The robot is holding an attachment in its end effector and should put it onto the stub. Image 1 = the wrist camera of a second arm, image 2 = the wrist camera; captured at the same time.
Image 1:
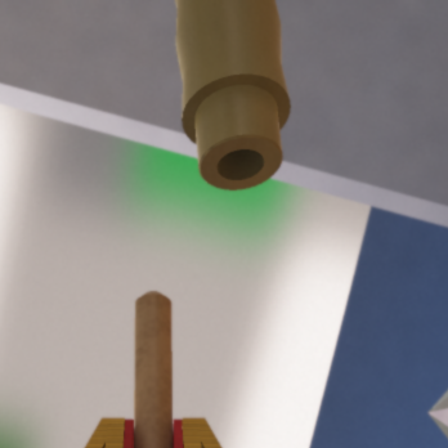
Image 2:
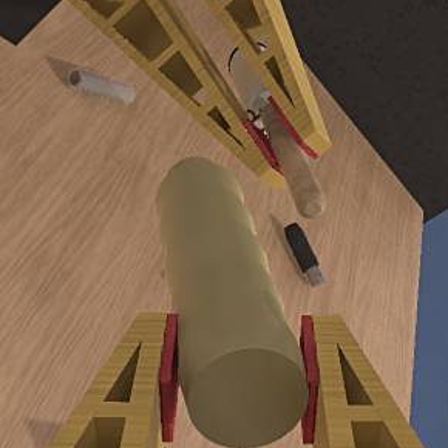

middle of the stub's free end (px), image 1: (153, 296)
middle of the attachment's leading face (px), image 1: (240, 165)
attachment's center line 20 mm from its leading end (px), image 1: (230, 65)
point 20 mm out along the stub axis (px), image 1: (153, 211)
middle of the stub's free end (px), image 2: (313, 208)
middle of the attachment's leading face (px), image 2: (195, 187)
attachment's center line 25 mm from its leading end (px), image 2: (207, 234)
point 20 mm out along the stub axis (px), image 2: (331, 251)
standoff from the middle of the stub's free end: 8.4 mm
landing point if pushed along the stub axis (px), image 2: (191, 170)
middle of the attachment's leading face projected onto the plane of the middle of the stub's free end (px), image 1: (242, 207)
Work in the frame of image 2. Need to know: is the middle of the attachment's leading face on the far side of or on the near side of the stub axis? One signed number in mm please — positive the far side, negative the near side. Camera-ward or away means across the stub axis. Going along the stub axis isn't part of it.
-19.4
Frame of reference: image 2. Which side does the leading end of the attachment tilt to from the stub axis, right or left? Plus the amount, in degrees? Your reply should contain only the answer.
1.5° left
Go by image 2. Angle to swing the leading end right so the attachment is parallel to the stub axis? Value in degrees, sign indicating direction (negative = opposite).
1.5
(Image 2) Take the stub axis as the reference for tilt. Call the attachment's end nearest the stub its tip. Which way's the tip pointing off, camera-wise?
Away from the camera.
